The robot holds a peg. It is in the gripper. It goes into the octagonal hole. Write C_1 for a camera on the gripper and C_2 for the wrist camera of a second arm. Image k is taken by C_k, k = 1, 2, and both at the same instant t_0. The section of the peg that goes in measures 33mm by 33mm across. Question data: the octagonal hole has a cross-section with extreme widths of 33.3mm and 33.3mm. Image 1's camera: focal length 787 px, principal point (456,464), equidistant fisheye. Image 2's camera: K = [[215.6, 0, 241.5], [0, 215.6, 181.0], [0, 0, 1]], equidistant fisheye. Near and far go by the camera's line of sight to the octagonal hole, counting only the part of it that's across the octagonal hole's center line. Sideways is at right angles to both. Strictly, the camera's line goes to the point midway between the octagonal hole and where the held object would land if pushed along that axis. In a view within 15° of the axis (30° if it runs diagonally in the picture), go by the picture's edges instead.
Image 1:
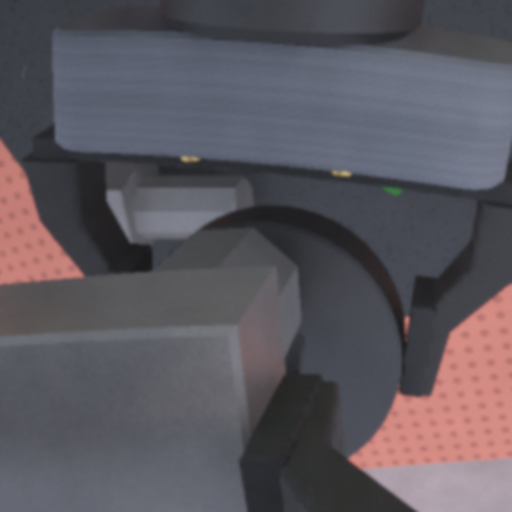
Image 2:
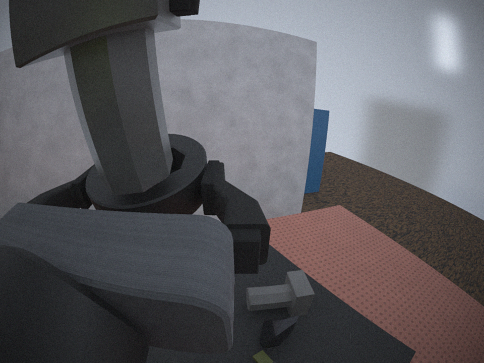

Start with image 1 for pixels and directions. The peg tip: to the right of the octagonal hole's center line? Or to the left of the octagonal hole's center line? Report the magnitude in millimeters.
right, 3 mm
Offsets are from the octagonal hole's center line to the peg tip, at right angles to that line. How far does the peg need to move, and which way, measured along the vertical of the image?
18 mm toward the bottom
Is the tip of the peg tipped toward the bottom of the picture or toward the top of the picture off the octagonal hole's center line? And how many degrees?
up, 1°
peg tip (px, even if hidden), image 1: (232,294)
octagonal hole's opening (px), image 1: (235,356)
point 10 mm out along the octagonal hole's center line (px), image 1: (225,372)
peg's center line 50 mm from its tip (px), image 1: (167,385)
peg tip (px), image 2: (138,172)
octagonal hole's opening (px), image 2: (153,161)
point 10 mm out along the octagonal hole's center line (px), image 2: (149,145)
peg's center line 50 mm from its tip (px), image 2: (111,63)
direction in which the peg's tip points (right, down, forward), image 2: [0.01, 0.80, 0.60]
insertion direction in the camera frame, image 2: [0.00, 0.79, 0.62]
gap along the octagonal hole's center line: 6 mm
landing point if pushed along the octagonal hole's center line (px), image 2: (141,182)
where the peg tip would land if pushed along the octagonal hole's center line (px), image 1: (238,286)
